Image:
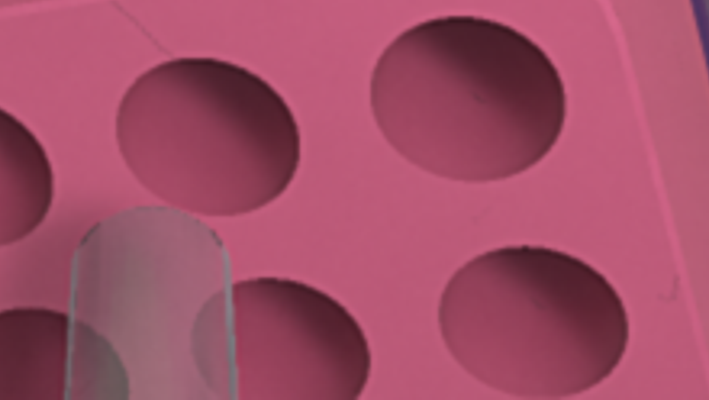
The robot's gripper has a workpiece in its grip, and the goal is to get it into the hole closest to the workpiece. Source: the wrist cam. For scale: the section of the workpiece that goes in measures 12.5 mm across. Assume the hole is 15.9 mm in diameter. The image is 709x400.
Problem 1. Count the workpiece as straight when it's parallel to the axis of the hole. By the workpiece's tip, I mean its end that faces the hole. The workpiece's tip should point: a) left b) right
b

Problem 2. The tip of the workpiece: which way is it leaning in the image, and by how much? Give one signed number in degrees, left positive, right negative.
11°

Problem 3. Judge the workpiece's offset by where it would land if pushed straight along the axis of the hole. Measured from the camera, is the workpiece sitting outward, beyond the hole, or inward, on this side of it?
Outward

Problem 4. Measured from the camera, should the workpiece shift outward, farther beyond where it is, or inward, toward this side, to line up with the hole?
Inward

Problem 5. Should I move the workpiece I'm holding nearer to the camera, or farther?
I should move it nearer.

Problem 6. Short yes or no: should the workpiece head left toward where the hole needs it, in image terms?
No
